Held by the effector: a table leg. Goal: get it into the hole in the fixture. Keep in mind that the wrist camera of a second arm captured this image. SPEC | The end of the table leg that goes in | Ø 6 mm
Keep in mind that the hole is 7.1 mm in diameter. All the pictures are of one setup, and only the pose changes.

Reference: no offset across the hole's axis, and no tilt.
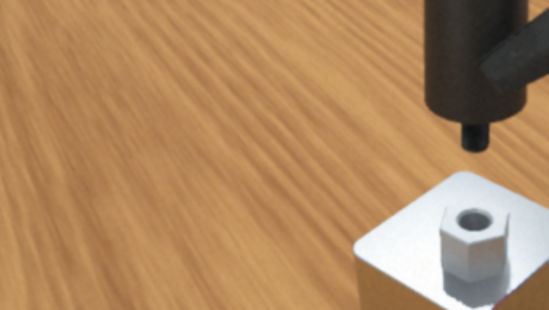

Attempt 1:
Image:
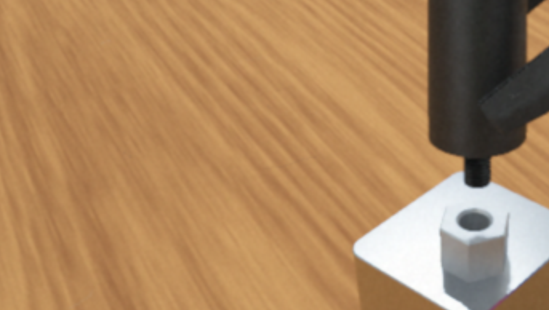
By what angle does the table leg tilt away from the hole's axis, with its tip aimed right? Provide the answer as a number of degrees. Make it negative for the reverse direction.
0.4
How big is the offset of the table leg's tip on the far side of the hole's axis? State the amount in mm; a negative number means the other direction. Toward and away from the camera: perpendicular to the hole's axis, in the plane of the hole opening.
0.2
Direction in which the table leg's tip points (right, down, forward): [0.02, 0.80, 0.59]

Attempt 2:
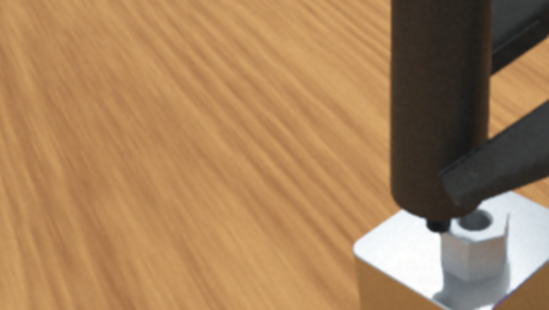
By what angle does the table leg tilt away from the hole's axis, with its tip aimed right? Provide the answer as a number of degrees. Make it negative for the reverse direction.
-2.0
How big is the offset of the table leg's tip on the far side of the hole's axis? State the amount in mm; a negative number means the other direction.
-2.4
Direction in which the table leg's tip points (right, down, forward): [-0.02, 0.66, 0.75]

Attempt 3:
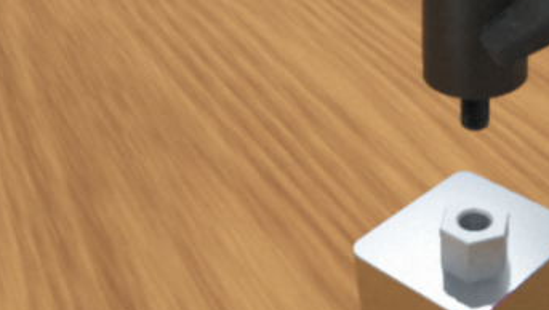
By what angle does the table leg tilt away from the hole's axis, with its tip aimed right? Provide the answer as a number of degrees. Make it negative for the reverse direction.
0.1
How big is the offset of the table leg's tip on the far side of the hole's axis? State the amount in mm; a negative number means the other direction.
0.0
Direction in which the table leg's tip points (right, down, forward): [0.01, 0.74, 0.67]

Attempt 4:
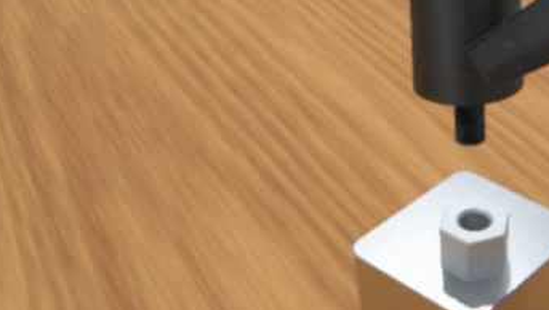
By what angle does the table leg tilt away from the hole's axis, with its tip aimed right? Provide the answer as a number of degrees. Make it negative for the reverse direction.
2.2
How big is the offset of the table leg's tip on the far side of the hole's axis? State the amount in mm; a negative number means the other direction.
-9.2
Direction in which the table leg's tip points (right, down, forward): [0.05, 0.82, 0.58]

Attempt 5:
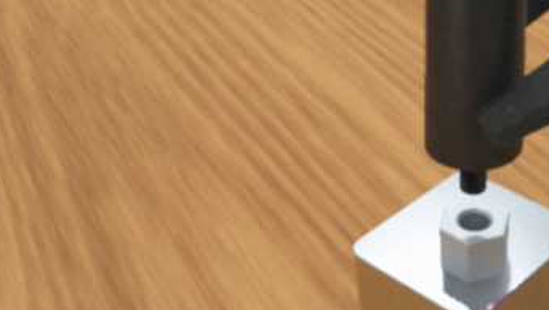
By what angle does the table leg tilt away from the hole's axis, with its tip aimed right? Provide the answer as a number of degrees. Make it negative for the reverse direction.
-0.4
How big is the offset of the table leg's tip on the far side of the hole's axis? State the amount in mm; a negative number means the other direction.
-0.3
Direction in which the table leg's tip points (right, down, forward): [0.01, 0.74, 0.67]

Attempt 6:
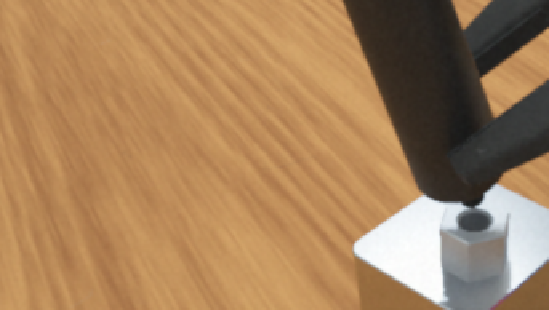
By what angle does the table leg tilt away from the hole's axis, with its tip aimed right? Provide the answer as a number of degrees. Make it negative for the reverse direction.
13.5
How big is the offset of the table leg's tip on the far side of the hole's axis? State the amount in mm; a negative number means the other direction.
3.6
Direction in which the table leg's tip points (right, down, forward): [0.25, 0.54, 0.80]

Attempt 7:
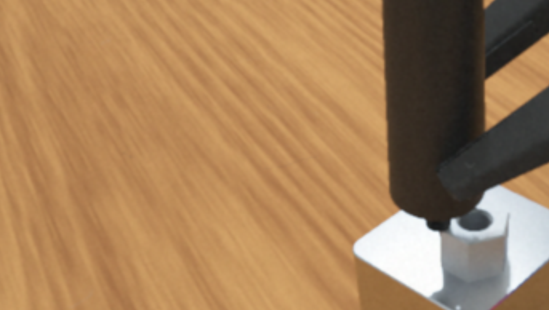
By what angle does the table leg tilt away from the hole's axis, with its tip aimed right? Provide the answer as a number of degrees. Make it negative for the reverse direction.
-0.5
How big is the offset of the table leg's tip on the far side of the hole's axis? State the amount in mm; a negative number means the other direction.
-1.9
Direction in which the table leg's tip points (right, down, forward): [0.00, 0.65, 0.76]
